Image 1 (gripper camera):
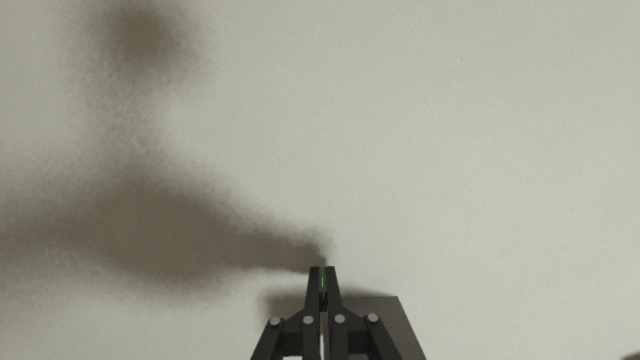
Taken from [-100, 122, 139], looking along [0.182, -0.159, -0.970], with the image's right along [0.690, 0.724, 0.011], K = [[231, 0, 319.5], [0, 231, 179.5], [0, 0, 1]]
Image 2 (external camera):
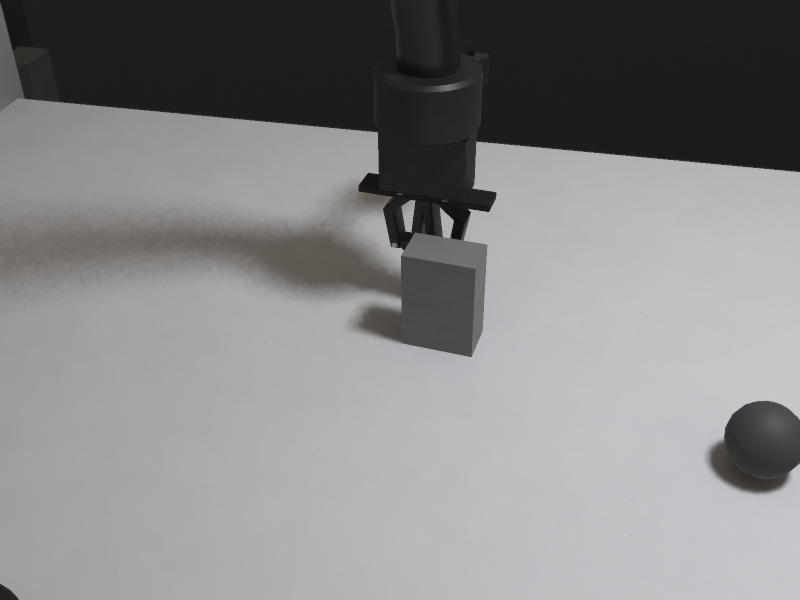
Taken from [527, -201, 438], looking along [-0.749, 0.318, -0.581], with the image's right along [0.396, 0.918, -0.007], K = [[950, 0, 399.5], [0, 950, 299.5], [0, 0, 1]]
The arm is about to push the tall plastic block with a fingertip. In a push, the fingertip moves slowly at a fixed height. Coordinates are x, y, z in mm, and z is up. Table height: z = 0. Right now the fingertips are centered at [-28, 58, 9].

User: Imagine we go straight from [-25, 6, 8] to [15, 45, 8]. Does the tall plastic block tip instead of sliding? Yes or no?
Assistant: No
